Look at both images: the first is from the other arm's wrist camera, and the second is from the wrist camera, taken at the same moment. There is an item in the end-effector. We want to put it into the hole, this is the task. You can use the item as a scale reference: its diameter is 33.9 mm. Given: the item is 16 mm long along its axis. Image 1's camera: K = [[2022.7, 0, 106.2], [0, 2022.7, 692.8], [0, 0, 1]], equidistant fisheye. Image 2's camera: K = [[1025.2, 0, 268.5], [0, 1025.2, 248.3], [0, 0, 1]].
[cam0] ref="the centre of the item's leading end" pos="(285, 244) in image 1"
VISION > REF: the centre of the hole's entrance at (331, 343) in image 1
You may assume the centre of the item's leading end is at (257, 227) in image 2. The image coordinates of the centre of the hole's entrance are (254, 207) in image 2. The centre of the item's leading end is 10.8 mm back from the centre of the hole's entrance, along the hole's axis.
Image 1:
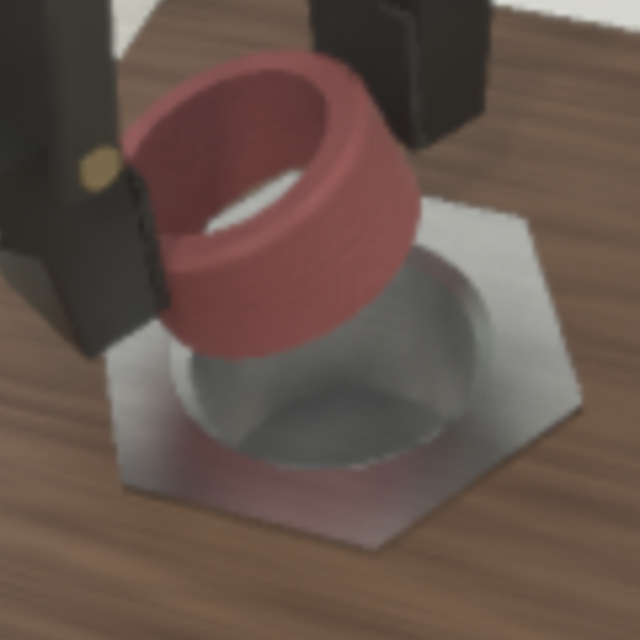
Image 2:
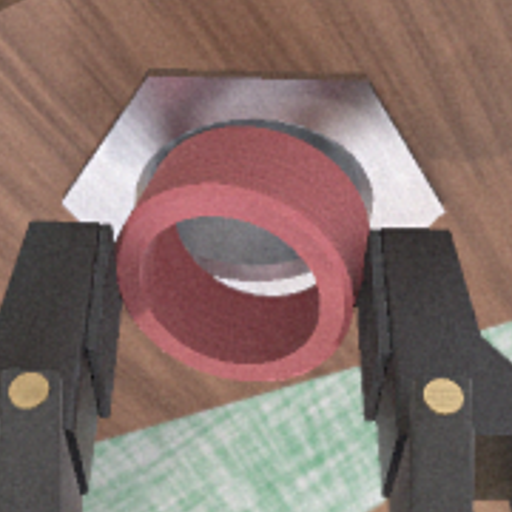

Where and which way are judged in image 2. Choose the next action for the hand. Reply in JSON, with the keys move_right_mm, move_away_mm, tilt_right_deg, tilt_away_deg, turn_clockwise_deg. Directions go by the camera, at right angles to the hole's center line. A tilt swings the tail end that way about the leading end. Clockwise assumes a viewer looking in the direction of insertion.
{"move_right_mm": -0.5, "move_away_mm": 7.4, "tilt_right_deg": 14, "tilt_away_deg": 13, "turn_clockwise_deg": 0}
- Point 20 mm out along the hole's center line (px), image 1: (314, 221)
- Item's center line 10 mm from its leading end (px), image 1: (247, 186)
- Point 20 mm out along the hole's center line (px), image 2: (253, 307)
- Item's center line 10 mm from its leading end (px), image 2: (239, 267)
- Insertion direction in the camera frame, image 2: [0.00, -0.76, 0.65]
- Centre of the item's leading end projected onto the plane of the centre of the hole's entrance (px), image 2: (257, 175)
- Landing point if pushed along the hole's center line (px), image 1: (295, 308)
